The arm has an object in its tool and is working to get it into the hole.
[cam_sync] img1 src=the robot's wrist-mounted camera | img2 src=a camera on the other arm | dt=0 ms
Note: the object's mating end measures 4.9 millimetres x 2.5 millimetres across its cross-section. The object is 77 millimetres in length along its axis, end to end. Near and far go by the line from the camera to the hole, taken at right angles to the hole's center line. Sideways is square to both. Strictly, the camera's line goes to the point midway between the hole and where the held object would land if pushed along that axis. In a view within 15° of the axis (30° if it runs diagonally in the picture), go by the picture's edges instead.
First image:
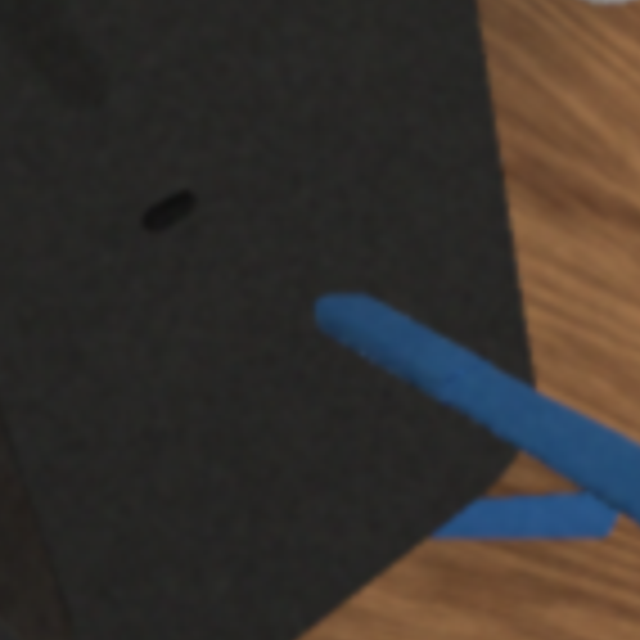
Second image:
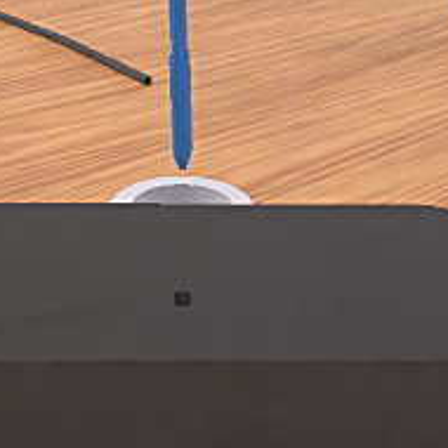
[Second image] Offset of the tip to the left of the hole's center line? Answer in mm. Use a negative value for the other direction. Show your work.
Tip at (183, 166), hole at (182, 298)
Gap along the axis ≈ 23.6 mm
Pushed straight in, it lands at (181, 298)
Its miss has a component of 0.8 px left
Scale that way ≈ 6.1 px/mm
Offset = 0.8 / 6.1 = 0.1 mm
Final answer: 0.1
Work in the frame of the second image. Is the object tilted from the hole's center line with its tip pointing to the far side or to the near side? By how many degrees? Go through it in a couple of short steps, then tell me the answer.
If it were straight, the object would be seen about 66° from end-on
It's seen about 65° from end-on
Its tail end leans 66 - 65 = 1° to the near side, so its tip points to the far side
Final answer: far side, 1°
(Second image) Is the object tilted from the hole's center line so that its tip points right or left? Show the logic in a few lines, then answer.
Tip at (183, 166)
20 mm back along its center line: (178, 43)
If it were straight, that would be at (184, 42)
The difference has a component of 5.7 px left
At about 6.8 px/mm, that's 5.7 / 6.8 = 0.8 mm
Its tail end leans asin(0.8 / 20) = 2° that way, so its tip points right
Final answer: right
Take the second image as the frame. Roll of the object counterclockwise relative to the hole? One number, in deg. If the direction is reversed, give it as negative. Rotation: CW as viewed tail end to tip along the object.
-15
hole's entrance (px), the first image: (169, 211)
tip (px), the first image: (326, 303)
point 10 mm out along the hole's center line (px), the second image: (183, 244)
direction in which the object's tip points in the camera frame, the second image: [0.02, 0.89, 0.46]
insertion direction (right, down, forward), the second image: [-0.02, 0.90, 0.44]
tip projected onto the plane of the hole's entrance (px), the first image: (168, 210)
